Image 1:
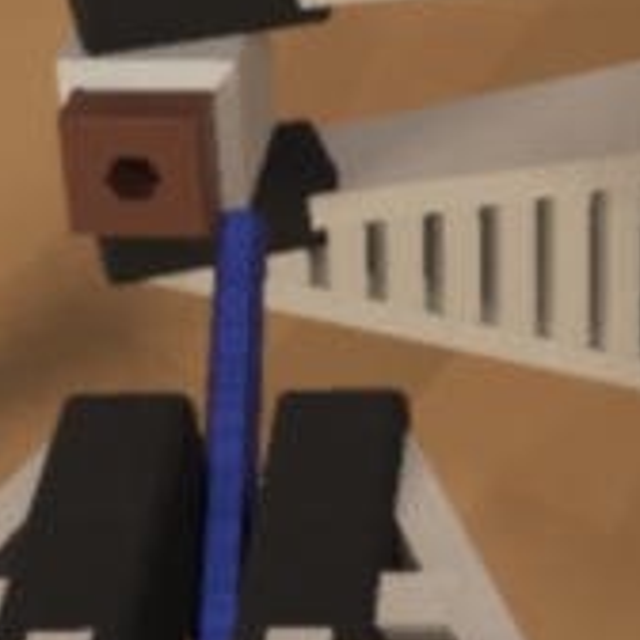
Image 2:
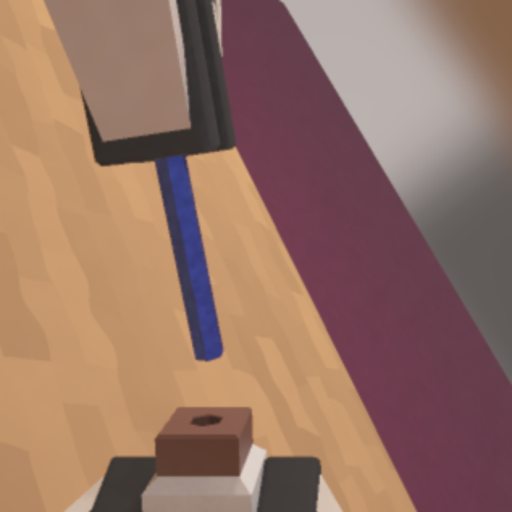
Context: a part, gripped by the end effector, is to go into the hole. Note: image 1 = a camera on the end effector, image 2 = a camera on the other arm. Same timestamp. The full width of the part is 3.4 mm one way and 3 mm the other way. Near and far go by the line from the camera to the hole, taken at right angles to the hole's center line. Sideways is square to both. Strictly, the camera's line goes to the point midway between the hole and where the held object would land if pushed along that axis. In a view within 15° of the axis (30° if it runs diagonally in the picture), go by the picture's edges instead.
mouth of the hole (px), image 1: [133, 180]
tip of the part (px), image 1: [242, 224]
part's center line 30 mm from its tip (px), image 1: [225, 566]
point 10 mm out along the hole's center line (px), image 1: [101, 252]
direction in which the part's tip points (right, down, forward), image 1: [-0.11, -0.49, 0.86]
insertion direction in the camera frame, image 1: [0.02, -0.39, 0.92]
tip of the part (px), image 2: [210, 356]
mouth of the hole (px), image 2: [205, 420]
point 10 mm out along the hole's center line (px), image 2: [202, 342]
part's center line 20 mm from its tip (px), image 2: [174, 178]
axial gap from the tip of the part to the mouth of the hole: 11.0 mm
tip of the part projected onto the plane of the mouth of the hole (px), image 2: [214, 450]
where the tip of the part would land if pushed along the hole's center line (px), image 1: [267, 145]

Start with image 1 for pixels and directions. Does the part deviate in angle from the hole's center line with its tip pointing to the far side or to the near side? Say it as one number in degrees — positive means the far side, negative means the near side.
-4

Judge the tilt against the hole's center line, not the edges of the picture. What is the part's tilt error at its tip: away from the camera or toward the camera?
The tip is off by 4° toward the camera.

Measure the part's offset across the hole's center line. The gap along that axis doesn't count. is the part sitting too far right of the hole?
yes

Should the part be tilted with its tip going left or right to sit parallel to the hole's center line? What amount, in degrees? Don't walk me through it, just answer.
right, 9°

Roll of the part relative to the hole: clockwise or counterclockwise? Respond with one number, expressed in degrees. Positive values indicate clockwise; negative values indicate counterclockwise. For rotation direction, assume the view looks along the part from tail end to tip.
-2

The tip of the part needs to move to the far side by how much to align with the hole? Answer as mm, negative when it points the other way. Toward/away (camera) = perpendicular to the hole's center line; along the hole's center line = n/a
+6.6

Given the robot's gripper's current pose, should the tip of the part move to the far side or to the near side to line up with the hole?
far side

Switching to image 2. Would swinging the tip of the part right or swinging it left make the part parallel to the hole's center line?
left

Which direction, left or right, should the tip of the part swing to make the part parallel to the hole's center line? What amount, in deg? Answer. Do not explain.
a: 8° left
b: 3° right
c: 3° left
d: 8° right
a
